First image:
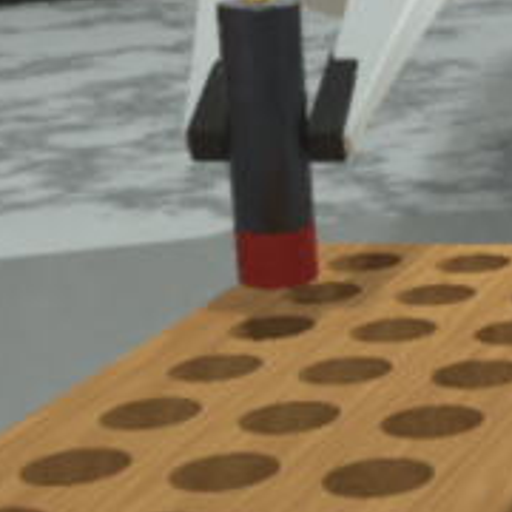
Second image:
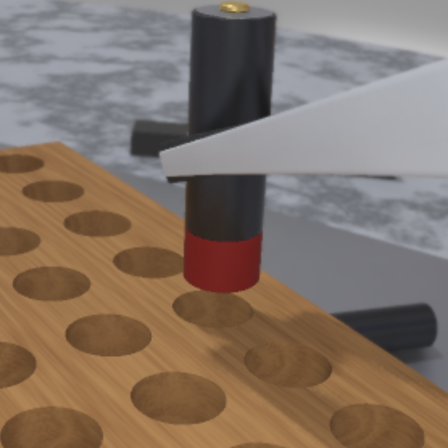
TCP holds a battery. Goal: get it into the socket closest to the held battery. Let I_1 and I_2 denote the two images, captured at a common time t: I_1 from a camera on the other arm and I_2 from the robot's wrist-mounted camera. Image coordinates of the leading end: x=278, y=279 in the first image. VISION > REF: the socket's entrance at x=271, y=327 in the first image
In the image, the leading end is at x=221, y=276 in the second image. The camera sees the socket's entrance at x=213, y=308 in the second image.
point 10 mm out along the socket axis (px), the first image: x=265, y=274
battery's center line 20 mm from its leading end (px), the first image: x=270, y=171
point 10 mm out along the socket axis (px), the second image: x=217, y=261
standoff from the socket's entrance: 8 mm
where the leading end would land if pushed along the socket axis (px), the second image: x=217, y=315
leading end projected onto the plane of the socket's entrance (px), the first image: x=283, y=323

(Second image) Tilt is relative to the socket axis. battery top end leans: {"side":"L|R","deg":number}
{"side":"L","deg":3}

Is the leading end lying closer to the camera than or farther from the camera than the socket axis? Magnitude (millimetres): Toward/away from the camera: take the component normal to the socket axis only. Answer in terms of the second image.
3 mm closer

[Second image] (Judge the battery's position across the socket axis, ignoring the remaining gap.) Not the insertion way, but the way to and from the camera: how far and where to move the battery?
3 mm farther from the camera

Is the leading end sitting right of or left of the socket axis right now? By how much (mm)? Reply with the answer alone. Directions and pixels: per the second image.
1 mm right
